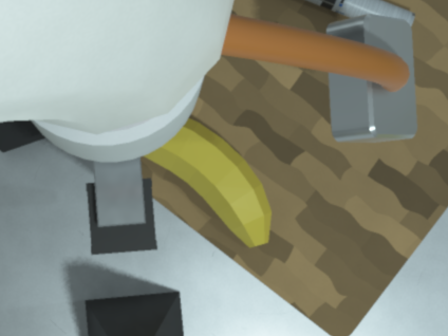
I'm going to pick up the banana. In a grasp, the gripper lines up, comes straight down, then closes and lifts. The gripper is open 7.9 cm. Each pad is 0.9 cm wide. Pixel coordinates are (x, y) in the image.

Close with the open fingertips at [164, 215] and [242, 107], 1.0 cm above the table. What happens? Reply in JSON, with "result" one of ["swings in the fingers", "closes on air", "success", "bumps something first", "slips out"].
{"result": "success"}
